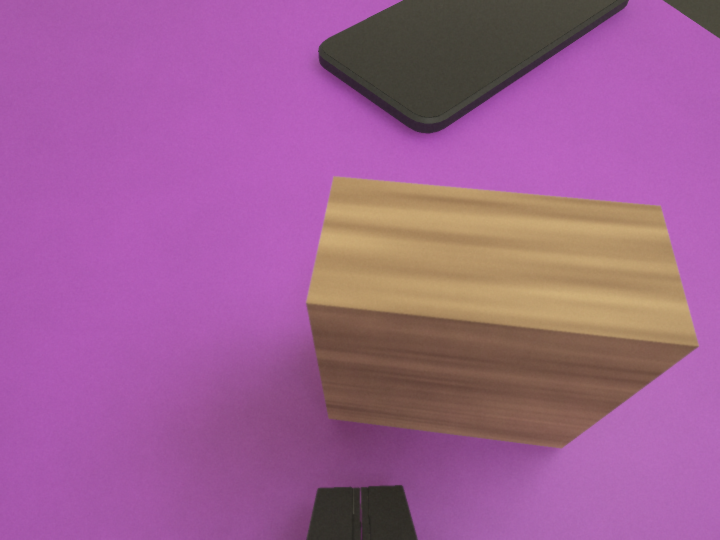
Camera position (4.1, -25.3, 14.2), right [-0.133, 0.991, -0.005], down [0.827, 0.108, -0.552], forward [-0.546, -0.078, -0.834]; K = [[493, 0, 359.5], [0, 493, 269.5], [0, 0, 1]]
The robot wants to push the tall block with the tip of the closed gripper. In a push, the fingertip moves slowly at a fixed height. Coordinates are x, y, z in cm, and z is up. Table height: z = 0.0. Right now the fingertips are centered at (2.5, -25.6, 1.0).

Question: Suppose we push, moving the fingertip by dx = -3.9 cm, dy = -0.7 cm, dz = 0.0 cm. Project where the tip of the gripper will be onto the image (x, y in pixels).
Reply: (355, 362)

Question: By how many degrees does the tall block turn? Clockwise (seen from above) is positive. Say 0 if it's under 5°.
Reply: 29
